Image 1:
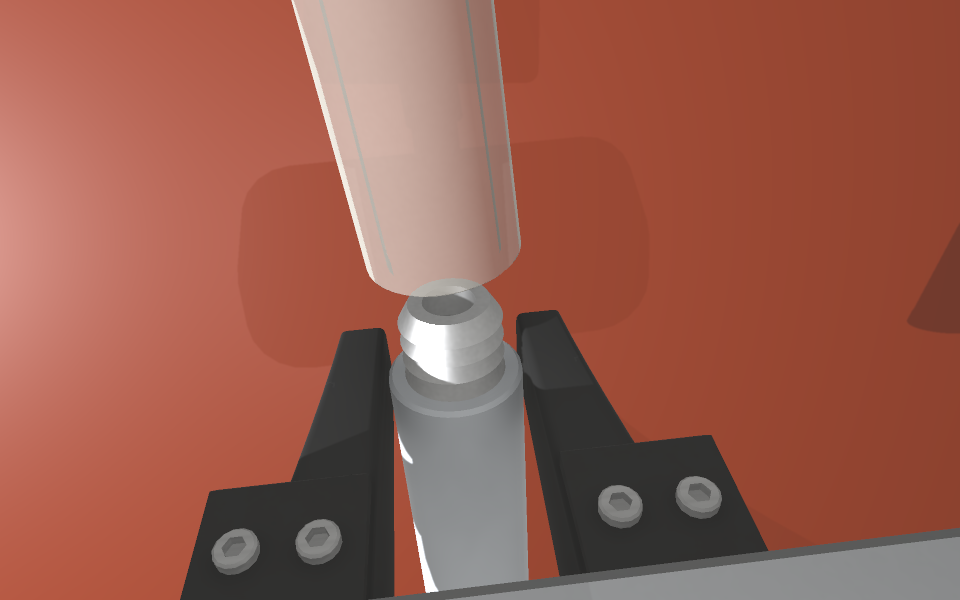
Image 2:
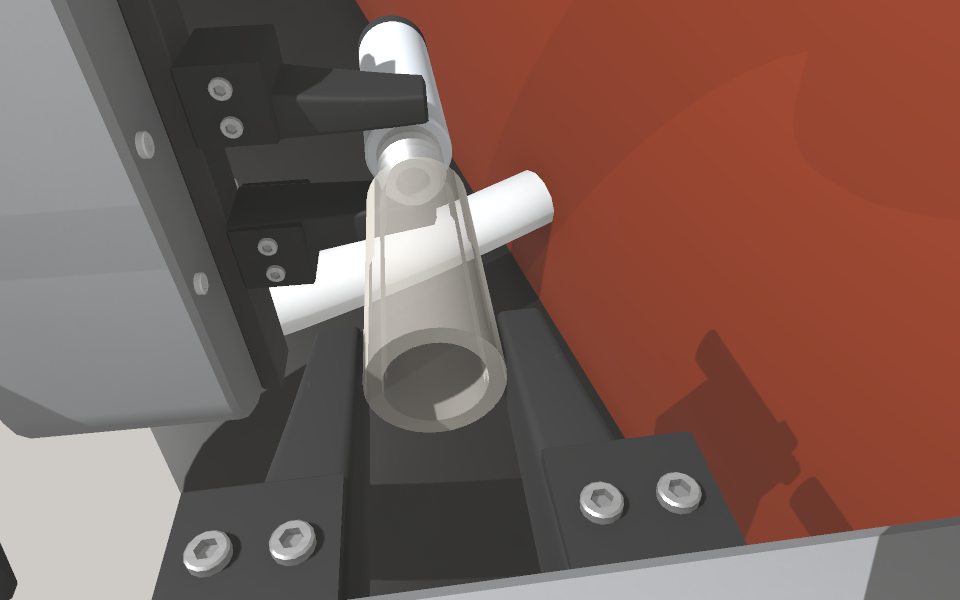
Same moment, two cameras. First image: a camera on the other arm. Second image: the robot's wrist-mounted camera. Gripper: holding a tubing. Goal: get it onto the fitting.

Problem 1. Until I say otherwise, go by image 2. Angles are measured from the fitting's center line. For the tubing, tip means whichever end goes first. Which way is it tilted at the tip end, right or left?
right
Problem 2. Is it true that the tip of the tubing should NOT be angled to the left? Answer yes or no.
no
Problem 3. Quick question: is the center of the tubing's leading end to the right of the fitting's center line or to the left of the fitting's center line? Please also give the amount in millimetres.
0.1 mm right
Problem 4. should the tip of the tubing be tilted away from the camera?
no
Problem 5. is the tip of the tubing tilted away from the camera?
yes
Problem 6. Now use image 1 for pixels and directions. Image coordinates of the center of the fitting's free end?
(448, 300)
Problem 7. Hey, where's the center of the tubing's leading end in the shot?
(443, 251)
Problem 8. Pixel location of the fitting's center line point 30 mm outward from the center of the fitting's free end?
(426, 82)
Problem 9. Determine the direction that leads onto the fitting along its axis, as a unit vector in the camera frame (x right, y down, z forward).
[0.06, 0.83, 0.56]
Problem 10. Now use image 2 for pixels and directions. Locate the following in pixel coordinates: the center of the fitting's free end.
(413, 182)
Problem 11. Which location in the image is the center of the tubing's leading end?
(417, 202)
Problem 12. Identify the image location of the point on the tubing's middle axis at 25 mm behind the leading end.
(424, 270)
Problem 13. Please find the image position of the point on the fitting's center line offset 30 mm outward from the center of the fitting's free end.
(427, 269)
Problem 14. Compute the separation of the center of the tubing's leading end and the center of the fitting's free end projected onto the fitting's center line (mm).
7.7
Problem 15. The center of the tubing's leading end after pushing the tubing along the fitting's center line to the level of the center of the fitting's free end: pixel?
(414, 182)
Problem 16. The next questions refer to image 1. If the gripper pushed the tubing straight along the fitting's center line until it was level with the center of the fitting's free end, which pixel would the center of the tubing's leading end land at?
(448, 299)
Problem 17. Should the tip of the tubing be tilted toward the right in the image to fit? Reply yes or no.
no
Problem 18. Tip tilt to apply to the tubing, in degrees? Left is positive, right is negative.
+4.5°
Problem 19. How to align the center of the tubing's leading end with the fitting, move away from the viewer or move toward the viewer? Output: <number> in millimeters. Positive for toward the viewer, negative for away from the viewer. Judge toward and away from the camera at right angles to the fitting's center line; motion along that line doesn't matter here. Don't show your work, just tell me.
0.1
